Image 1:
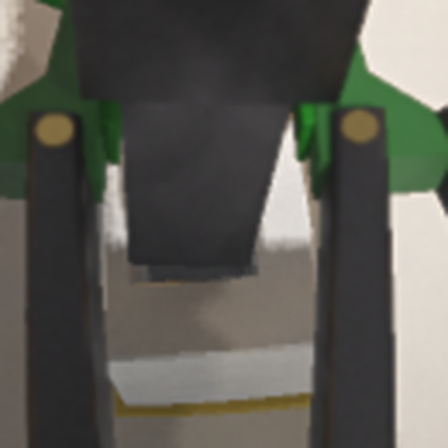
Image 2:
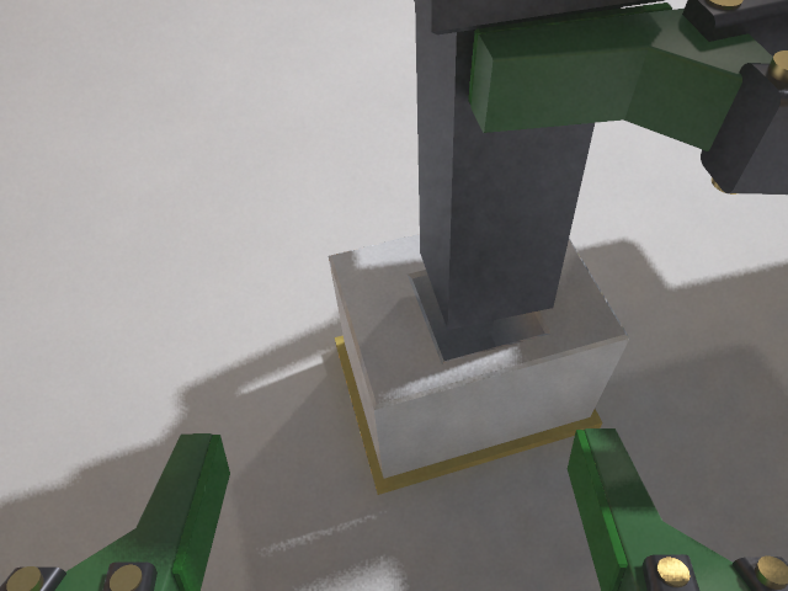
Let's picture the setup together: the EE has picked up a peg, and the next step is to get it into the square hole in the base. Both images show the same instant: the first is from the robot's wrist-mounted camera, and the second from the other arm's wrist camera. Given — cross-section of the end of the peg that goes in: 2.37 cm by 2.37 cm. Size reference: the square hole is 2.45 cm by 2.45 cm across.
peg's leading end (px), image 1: (189, 214)
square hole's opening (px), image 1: (190, 227)
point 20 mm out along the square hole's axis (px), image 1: (185, 185)
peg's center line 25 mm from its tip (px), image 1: (194, 156)
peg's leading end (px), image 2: (483, 279)
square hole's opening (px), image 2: (476, 302)
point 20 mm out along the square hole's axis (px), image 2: (483, 248)
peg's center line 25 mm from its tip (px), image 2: (491, 193)
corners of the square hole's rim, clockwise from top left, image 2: (412, 276), (505, 252), (545, 331), (444, 359)
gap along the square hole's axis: 8.7 mm
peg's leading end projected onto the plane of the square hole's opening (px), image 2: (480, 301)
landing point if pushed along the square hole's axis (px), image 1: (191, 232)

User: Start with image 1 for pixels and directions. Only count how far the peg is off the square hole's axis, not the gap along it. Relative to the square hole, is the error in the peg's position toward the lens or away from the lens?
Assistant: Toward the lens

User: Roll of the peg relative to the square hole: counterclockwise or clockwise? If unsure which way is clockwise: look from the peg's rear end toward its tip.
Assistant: clockwise

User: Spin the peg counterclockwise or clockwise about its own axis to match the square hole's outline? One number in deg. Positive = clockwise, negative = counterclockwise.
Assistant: -3

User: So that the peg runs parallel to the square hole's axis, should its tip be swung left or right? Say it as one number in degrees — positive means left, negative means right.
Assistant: -5

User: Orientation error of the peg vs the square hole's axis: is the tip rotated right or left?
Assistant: left

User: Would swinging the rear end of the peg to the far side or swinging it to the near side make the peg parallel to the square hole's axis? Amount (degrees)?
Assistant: far side, 1 degree

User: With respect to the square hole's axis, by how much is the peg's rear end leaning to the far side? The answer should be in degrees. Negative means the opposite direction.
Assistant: -1

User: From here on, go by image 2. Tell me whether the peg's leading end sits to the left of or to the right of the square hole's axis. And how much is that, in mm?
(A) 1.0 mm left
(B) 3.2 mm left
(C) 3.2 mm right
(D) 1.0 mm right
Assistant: D

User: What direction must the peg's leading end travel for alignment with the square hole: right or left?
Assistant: left

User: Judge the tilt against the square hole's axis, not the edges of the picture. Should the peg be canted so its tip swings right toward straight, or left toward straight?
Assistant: Left
